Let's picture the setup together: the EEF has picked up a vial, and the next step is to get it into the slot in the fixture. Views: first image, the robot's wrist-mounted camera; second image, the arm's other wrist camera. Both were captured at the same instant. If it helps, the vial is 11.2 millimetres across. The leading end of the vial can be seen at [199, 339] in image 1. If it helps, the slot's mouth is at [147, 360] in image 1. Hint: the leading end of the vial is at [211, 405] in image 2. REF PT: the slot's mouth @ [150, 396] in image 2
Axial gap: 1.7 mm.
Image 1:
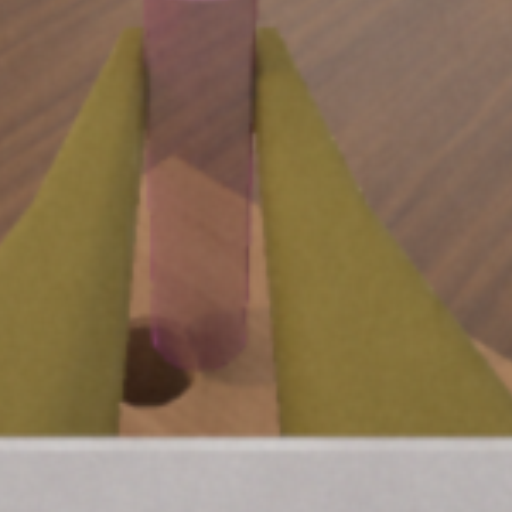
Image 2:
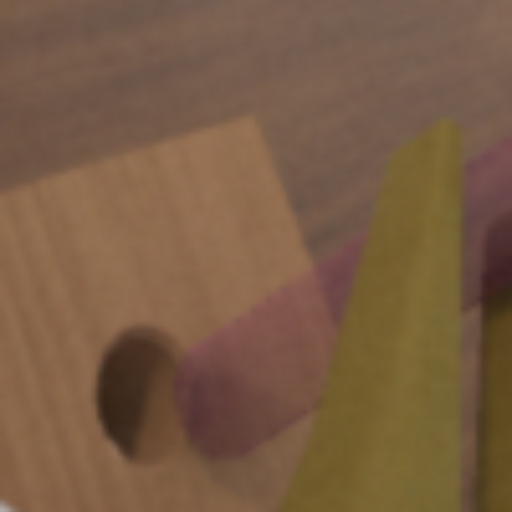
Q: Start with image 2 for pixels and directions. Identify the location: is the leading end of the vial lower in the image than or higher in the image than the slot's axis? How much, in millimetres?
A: lower, 3.3 mm

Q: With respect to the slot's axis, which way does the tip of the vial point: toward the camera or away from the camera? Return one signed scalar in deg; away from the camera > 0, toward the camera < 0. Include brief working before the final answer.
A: Tip at [211, 405]
30 mm back along its center line: [438, 256]
If it were straight, that would be at [436, 292]
The difference has a component of 17.2 px away from the camera
At about 6.5 px/mm, that's 17.2 / 6.5 = 2.6 mm
Its rear end leans asin(2.6 / 30) = 5° that way, so its tip points toward the camera
Answer: -5

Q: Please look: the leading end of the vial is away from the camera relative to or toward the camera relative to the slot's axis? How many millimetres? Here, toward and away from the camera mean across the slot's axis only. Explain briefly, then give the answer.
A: Image 2: tip at [211, 405], slot at [150, 396]
Image 1: tip at [199, 339], slot at [147, 360]
Let g be the gap along the axis, d the offset away from image 2's camera, and s the offset downward in image 2
s ≈ 3.3 mm
In image 2 it looks 5.0 mm out along the axis: 0.7 g + 0.72 d - 0.01 s = 5.0
In image 1 it looks 6.2 mm across the axis (right is positive): 0.72 d + 0.69 s = 6.2
Solving: g = 1.6 mm, d = 5.4 mm
Answer: away, 5.4 mm

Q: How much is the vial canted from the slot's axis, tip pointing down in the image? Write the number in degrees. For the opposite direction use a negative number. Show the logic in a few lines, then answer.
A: Tip at [211, 405]
30 mm back along its center line: [438, 256]
If it were straight, that would be at [436, 292]
The difference has a component of 31.3 px up in the image
At about 11.23 px/mm, that's 31.3 / 11.23 = 2.8 mm
Its rear end leans asin(2.8 / 30) = 5° that way, so its tip points down in the image
Answer: 5
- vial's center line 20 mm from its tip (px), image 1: [200, 201]
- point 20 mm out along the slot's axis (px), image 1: [144, 239]
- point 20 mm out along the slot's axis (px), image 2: [297, 320]
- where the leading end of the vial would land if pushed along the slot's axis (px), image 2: [199, 411]
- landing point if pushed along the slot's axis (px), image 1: [199, 349]
